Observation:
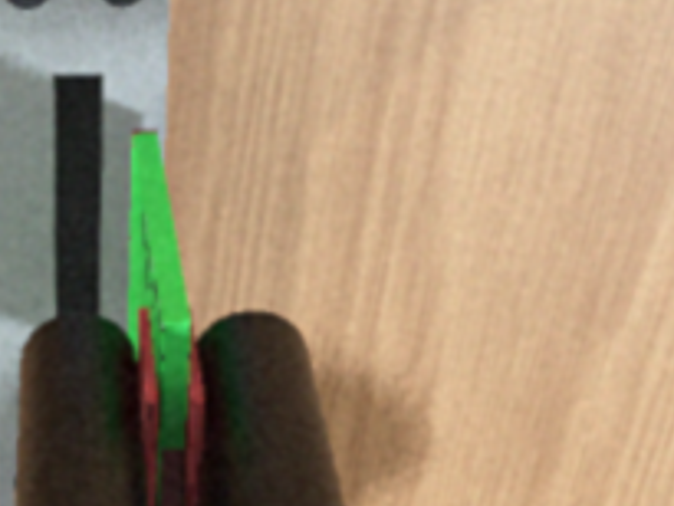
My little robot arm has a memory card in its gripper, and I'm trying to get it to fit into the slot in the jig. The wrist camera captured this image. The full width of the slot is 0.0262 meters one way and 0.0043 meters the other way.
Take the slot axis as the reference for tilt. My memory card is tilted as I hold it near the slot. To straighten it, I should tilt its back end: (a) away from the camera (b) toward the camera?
b
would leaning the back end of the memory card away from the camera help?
no
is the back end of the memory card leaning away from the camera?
yes
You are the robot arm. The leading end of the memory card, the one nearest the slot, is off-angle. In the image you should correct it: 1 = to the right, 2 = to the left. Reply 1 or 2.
1
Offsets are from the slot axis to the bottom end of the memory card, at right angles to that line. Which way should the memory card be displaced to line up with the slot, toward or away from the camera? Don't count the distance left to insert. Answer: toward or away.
toward
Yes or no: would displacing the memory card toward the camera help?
Yes
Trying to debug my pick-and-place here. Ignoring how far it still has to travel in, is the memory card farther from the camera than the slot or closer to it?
Farther
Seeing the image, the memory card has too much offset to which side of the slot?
The right
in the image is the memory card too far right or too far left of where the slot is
too far right
